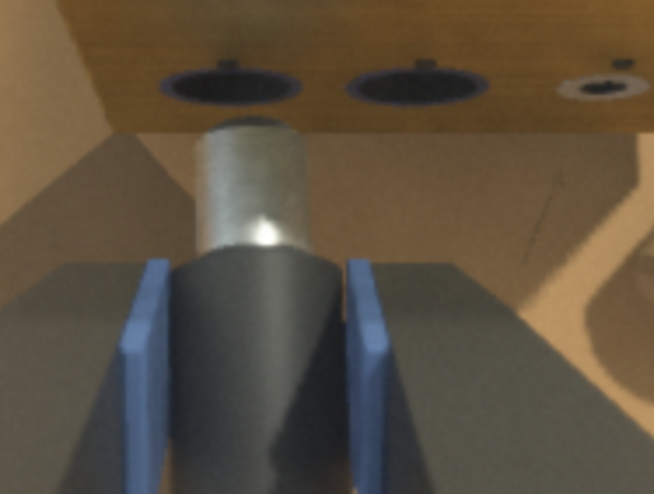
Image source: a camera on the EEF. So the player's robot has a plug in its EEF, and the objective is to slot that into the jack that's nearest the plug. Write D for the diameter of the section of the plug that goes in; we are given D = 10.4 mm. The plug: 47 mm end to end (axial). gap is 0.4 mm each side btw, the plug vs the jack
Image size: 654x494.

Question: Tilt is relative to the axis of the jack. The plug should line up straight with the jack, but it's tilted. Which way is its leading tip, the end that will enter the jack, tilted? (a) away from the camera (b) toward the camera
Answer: a
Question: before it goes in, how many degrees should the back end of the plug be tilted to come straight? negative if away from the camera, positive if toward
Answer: -8°
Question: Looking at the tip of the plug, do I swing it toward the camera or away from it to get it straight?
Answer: Toward
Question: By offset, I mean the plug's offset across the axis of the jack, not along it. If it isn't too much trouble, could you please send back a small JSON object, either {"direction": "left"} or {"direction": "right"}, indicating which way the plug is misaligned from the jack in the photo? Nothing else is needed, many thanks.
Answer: {"direction": "right"}
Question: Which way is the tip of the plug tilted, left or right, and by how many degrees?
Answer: Left, 2 degrees
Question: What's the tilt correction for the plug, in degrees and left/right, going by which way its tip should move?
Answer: 2° right
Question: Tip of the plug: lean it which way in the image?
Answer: Right
